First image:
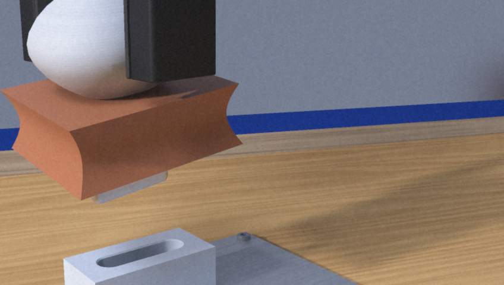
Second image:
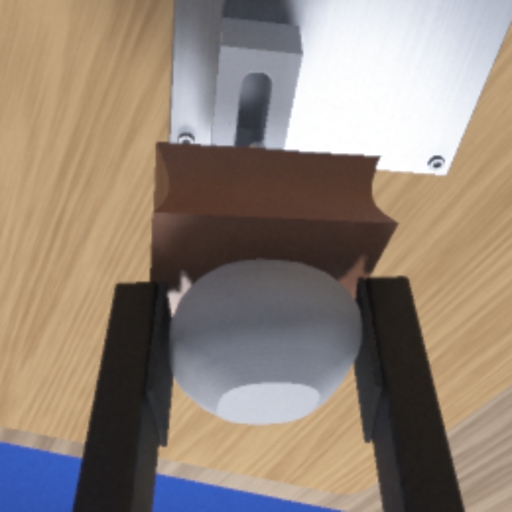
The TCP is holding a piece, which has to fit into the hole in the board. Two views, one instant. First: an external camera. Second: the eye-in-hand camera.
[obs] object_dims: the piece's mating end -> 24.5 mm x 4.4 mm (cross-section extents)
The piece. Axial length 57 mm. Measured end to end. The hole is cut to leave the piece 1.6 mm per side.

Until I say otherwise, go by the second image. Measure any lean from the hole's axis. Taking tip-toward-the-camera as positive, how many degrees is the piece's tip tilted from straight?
9 degrees

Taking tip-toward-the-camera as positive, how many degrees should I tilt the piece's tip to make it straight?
-9 degrees

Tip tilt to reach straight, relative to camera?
9° away from the camera.

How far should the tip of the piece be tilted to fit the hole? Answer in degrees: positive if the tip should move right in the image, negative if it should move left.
+3°

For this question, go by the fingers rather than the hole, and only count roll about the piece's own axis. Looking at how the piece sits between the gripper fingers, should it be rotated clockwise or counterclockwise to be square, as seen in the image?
Counterclockwise

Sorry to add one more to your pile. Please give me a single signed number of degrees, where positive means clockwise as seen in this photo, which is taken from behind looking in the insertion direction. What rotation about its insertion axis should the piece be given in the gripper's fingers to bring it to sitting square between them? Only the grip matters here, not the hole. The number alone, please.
-10

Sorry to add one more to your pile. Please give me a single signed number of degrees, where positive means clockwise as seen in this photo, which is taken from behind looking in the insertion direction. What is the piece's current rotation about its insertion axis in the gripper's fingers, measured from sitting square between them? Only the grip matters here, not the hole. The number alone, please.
10

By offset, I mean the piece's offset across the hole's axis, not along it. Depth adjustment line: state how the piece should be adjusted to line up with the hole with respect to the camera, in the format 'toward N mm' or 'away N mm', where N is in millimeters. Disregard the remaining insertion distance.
toward 2.6 mm
